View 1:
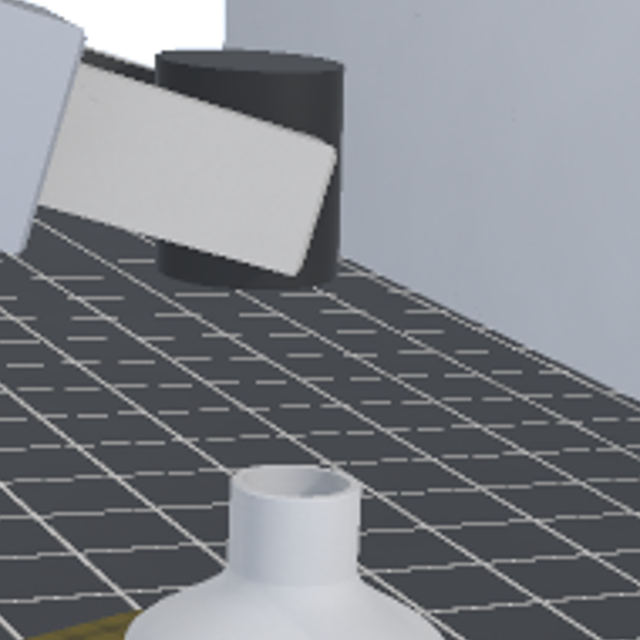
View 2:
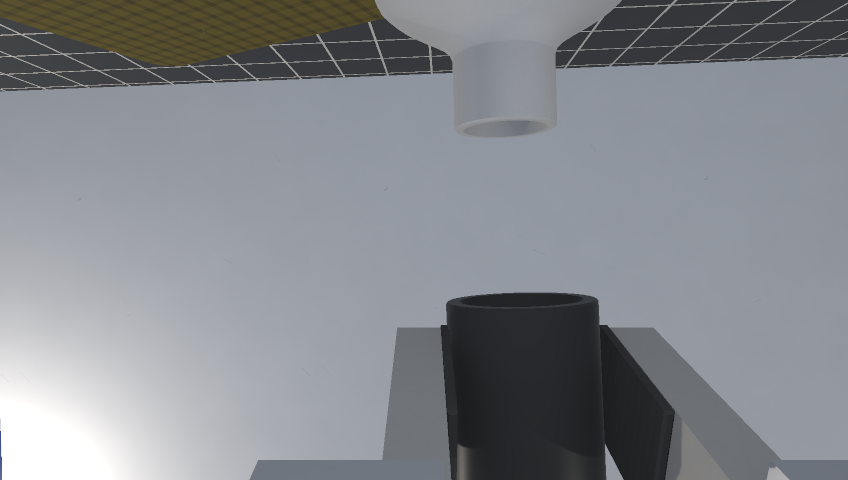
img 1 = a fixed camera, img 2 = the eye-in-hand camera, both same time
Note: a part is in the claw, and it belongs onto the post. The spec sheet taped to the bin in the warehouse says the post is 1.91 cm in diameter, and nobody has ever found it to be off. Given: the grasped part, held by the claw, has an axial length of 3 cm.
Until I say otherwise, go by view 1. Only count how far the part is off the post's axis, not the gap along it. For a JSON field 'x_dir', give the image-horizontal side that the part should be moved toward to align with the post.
right
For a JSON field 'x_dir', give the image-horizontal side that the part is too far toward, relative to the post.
left
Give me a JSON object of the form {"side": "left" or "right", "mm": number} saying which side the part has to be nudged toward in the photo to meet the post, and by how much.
{"side": "right", "mm": 8}
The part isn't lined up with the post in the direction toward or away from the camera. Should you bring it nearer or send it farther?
Farther
